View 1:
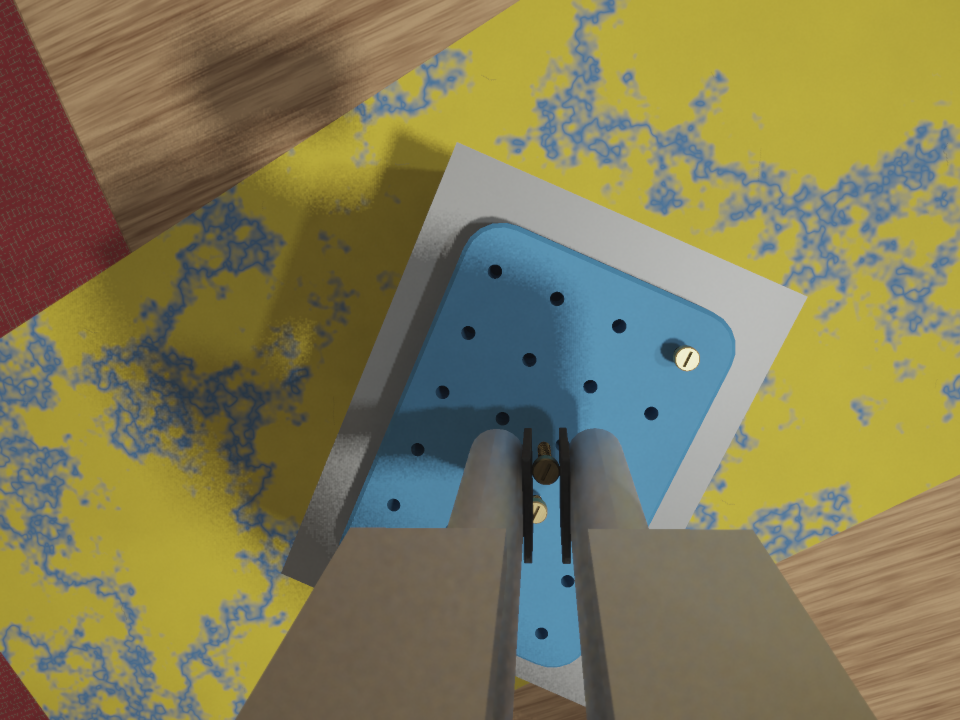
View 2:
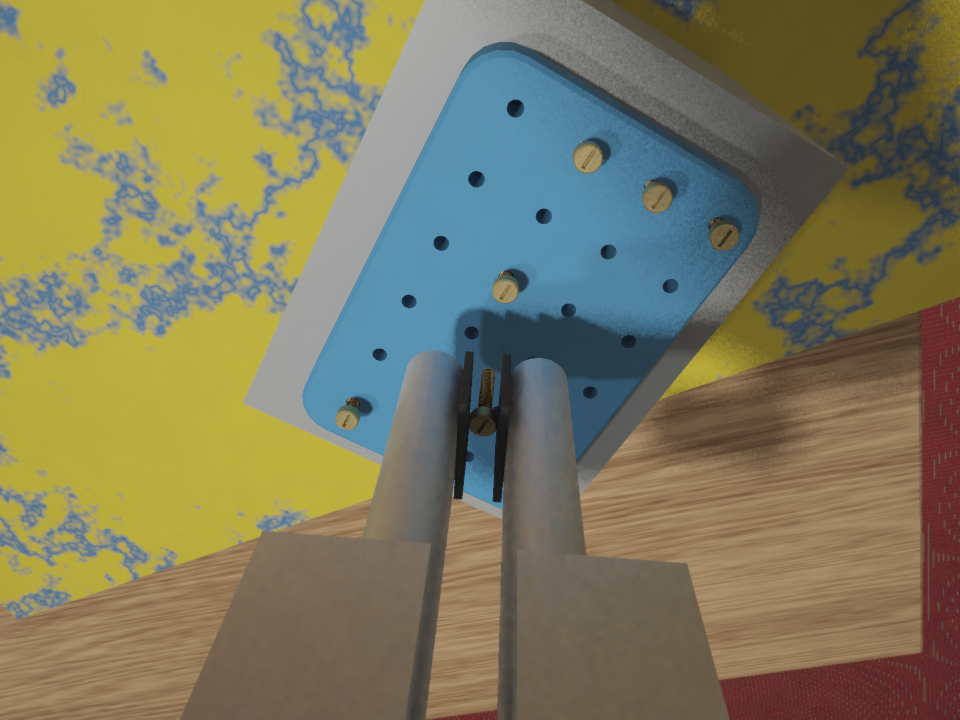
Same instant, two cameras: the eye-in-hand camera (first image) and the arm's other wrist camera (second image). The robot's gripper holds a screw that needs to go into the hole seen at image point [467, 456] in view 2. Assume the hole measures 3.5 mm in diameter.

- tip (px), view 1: [543, 447]
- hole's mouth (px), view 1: [557, 298]
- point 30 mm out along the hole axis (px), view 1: [561, 313]
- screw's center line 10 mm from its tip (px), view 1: [545, 459]
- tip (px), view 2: [488, 373]
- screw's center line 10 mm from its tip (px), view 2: [485, 399]
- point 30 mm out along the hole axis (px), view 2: [458, 541]
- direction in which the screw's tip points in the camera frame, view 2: [0.07, -0.54, 0.84]
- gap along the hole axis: 12.0 mm
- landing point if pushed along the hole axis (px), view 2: [490, 346]
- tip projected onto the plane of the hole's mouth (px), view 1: [543, 433]
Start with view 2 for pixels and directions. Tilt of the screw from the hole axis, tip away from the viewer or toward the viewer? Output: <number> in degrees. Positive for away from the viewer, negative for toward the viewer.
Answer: -2
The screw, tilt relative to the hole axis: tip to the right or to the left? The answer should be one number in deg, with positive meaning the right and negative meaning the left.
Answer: 1
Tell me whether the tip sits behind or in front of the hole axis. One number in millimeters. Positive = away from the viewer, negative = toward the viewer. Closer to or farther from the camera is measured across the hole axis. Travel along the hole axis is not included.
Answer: -33.0
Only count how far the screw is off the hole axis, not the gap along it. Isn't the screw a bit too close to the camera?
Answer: Yes
